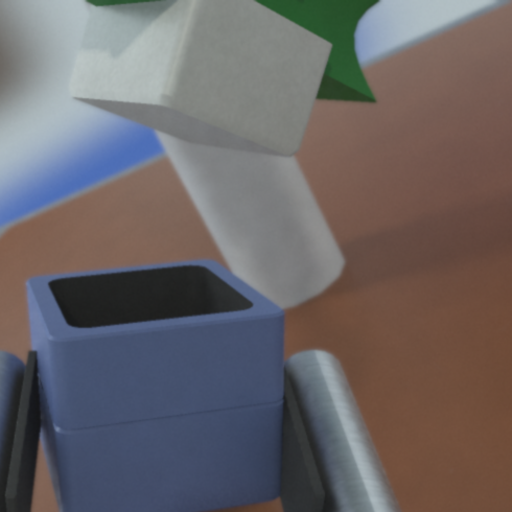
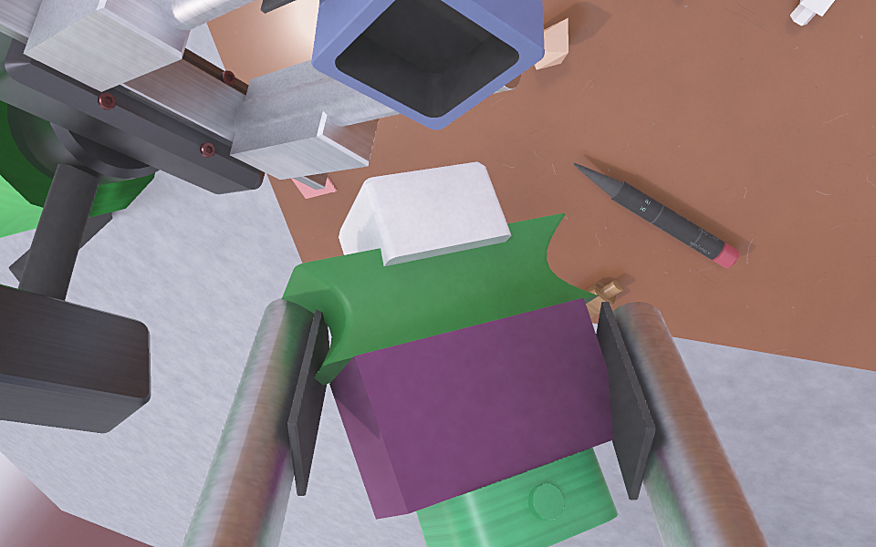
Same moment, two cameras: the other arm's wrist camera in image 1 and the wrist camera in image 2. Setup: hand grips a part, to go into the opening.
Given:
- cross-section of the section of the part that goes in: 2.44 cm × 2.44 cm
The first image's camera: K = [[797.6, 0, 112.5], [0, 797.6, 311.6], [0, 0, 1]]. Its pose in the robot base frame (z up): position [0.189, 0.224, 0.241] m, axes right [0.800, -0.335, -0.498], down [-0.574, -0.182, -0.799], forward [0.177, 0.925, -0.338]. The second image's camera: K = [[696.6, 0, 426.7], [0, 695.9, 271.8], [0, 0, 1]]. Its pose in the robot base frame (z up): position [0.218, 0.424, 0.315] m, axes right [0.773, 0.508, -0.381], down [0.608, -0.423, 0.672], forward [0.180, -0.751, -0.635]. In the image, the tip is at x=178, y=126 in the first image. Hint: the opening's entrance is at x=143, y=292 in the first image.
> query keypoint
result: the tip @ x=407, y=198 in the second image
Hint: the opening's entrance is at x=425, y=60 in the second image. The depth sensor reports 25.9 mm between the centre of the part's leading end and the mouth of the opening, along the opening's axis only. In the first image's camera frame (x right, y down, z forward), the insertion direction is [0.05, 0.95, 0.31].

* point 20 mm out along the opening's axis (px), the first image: x=138, y=164
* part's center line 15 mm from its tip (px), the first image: x=210, y=18
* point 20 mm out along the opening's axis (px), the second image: x=421, y=145
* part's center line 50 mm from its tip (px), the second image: x=493, y=450
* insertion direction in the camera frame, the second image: [0.04, -0.91, 0.41]
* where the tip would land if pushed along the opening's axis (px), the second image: x=413, y=91
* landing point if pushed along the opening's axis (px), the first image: x=183, y=306

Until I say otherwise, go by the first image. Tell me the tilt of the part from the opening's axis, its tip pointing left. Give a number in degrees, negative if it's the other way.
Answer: 19

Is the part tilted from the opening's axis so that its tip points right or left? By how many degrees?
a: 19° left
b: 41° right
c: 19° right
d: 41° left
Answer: a

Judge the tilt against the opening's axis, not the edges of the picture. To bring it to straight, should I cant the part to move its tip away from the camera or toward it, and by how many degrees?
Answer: Tip away from the camera, 12°

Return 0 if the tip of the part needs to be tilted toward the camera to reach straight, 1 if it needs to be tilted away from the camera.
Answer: 1

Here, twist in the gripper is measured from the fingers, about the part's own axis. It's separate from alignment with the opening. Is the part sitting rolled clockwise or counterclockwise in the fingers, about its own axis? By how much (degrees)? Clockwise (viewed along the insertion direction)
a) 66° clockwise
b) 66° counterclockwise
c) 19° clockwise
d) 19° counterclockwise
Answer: c

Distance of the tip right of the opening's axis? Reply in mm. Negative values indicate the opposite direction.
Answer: 6

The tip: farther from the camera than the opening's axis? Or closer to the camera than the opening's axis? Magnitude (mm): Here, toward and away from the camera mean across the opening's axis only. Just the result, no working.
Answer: closer, 8 mm

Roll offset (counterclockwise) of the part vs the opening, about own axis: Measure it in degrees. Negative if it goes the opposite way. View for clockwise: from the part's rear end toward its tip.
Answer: 21
